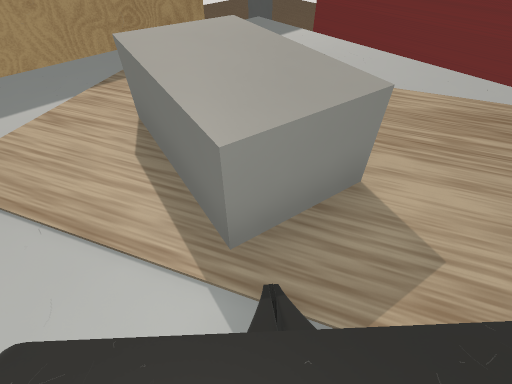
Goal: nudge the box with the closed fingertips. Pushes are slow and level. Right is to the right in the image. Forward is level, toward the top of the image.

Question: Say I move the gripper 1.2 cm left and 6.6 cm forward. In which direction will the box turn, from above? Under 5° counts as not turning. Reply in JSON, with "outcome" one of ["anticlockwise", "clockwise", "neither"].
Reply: {"outcome": "neither"}
